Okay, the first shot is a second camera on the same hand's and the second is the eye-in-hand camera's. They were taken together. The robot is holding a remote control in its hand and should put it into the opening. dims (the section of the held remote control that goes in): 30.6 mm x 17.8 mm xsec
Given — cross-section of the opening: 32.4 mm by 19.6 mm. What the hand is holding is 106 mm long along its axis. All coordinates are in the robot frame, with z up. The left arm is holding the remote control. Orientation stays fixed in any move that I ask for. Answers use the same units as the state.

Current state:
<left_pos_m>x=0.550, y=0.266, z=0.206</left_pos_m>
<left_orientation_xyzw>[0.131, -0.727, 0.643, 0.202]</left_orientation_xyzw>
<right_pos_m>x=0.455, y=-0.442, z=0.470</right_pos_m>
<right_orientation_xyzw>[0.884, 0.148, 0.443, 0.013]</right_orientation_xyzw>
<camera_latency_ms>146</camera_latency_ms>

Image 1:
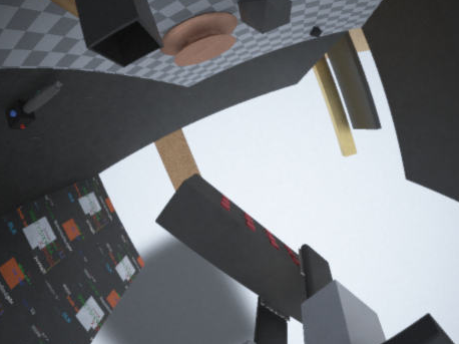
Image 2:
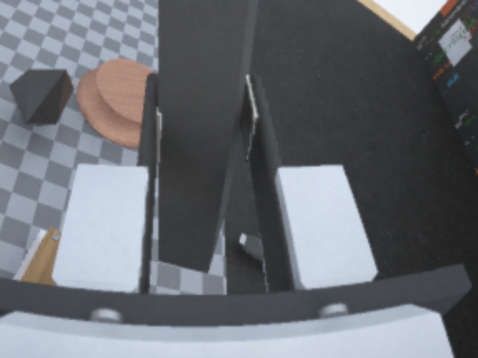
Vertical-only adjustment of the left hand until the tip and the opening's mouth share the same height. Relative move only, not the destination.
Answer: x=0.000, y=0.000, z=-0.067
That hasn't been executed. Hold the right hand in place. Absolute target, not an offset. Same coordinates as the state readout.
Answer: x=0.455, y=-0.442, z=0.470
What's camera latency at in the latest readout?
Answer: 146 ms
